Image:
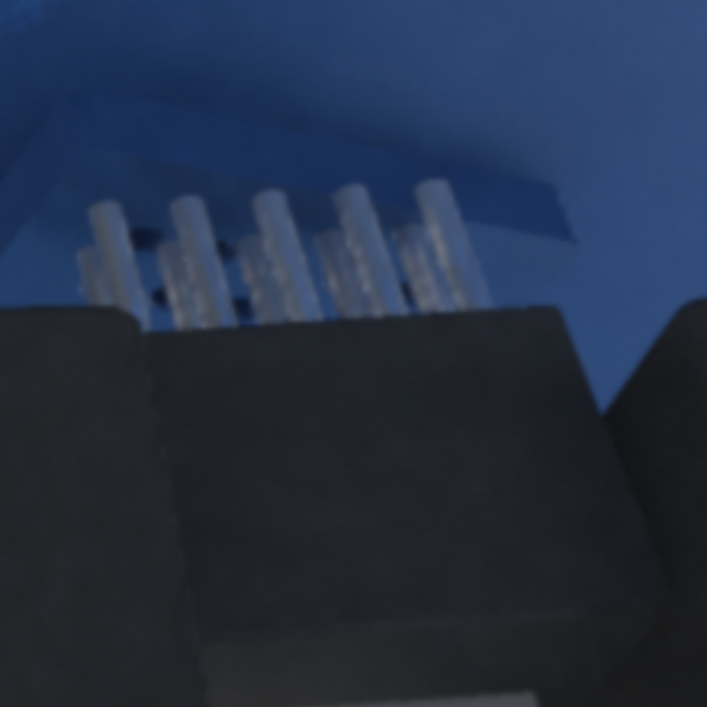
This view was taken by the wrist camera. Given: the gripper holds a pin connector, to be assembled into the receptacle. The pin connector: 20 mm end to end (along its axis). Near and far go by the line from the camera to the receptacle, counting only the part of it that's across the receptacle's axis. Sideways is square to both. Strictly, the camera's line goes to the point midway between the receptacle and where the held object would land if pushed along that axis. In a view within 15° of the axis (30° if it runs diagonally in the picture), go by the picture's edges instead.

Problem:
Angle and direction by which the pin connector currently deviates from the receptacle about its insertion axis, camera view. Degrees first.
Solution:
20° counterclockwise
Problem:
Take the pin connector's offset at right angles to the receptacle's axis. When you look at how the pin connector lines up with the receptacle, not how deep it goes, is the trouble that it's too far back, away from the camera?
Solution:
No
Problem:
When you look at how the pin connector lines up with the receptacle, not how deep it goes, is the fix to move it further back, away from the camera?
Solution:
Yes
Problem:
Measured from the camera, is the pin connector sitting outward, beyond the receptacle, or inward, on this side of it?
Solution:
Inward
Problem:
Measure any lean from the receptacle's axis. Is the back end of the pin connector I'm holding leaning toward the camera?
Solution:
No.
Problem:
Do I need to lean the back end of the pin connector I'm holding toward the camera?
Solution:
Yes.
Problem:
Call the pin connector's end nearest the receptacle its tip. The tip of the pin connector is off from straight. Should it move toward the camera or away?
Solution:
away
